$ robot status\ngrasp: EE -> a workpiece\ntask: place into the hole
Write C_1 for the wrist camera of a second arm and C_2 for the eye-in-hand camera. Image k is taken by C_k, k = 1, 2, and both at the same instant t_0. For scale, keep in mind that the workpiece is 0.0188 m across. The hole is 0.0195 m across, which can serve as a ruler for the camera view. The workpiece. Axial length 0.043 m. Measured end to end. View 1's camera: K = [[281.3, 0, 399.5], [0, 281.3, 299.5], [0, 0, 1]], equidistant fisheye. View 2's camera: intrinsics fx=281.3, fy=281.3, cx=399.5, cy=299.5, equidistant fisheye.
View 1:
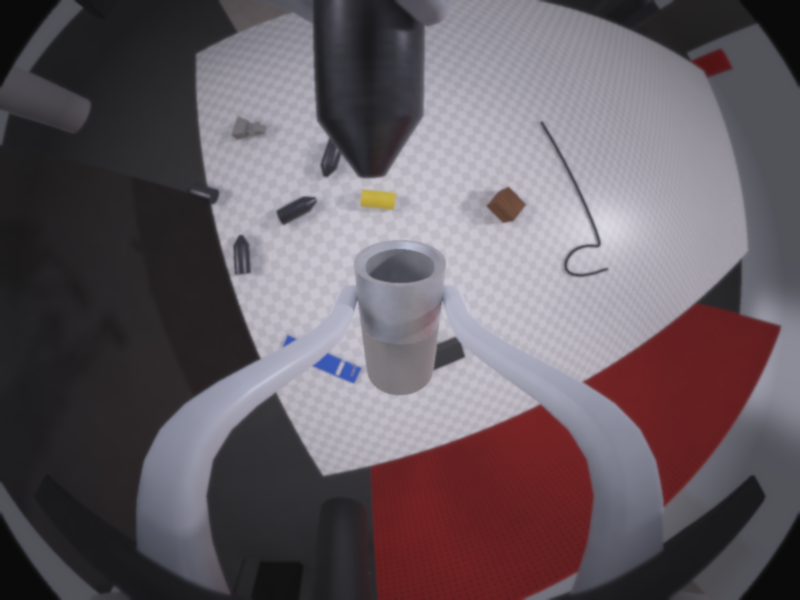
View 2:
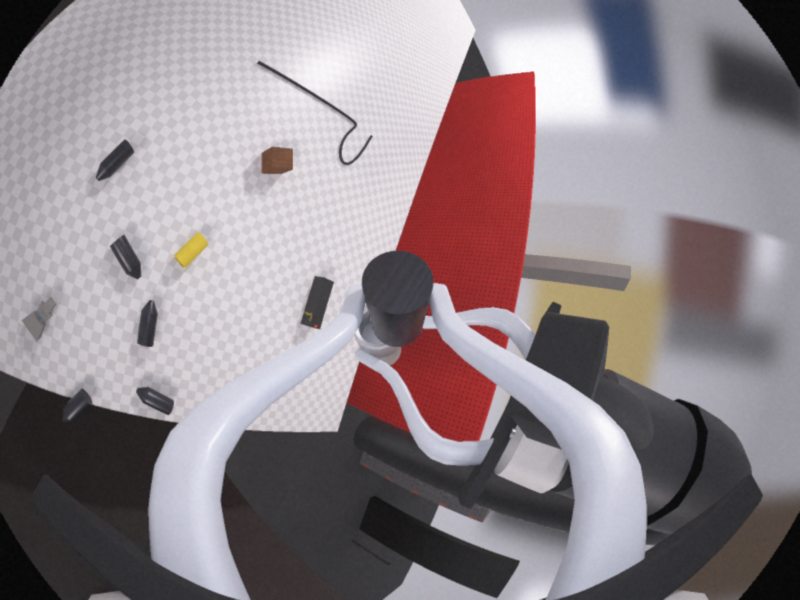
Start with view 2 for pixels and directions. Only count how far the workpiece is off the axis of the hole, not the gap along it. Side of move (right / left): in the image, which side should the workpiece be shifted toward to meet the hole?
Left
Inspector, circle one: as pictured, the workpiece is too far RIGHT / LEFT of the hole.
Right
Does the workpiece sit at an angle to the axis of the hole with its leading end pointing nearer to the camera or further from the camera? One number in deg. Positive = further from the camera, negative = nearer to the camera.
0
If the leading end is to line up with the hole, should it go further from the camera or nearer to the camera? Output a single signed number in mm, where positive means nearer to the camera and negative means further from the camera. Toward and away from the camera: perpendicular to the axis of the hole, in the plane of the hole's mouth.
-13.5
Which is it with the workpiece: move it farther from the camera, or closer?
Move it farther from the camera, 13.5 mm.
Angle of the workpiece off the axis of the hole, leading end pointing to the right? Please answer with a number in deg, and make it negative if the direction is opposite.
0
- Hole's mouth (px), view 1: x=400, y=259
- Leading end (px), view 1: x=372, y=175
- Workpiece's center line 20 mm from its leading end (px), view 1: x=369, y=70
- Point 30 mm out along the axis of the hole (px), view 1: x=400, y=149
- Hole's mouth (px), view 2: x=376, y=325
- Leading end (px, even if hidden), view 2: x=397, y=331
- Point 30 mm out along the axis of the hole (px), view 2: x=372, y=300
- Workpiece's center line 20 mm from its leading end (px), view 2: x=397, y=313
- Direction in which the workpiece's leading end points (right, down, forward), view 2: [-0.01, 0.41, 0.91]
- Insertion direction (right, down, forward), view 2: [-0.01, 0.41, 0.91]
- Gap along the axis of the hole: 27.1 mm
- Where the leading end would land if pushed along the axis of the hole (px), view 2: x=397, y=348
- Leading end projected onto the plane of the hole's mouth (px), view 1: x=377, y=292
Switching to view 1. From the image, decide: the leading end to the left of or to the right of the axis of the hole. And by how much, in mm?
5.9 mm left
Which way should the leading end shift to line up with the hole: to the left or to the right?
Right
